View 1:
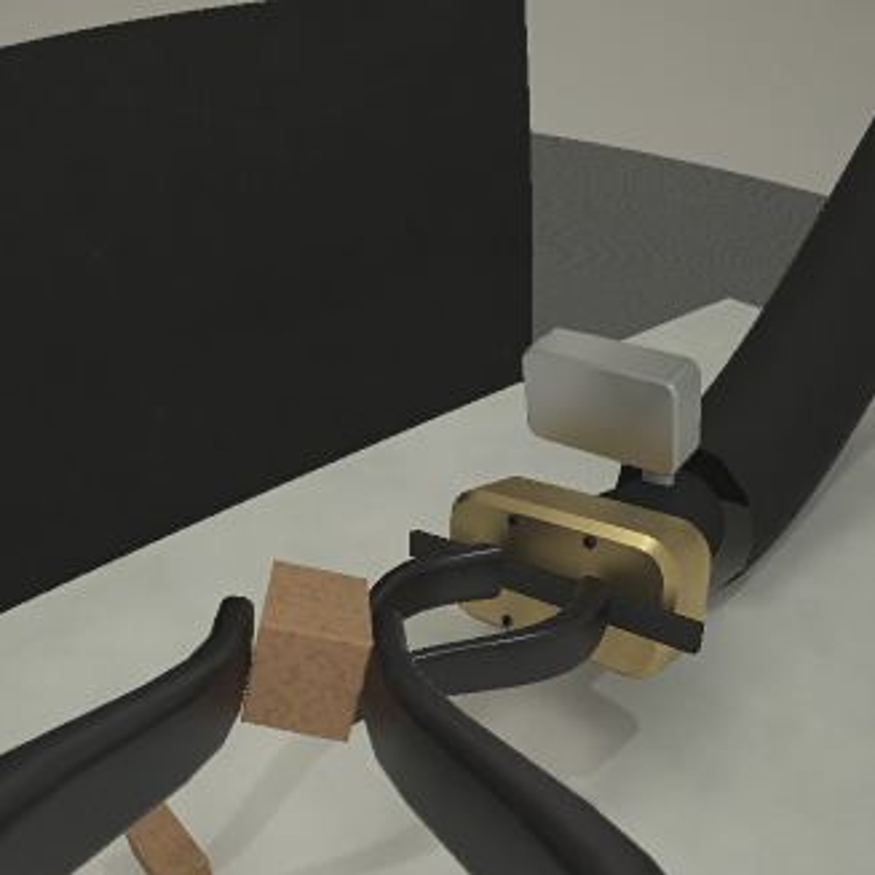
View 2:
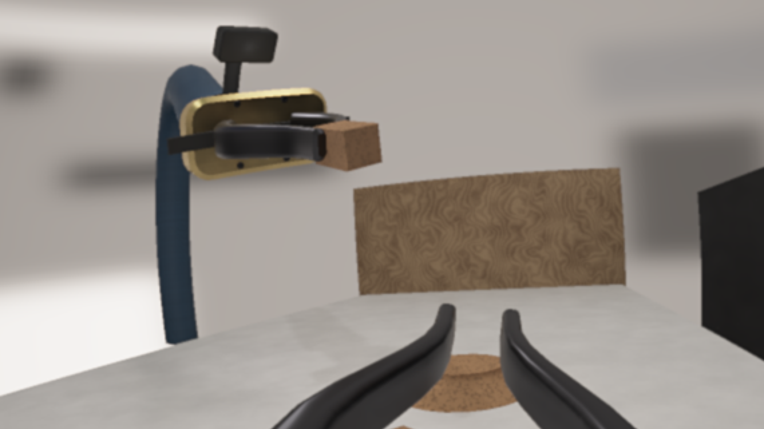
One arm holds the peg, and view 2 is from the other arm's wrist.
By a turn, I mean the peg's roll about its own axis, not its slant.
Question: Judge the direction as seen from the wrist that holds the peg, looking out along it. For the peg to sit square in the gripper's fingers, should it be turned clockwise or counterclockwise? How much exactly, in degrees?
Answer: Counterclockwise, 7°
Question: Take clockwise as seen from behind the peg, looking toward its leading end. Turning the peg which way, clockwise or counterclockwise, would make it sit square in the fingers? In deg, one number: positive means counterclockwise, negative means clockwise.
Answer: 7
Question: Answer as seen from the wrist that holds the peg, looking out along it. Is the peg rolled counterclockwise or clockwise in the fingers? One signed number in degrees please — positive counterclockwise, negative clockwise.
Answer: -7
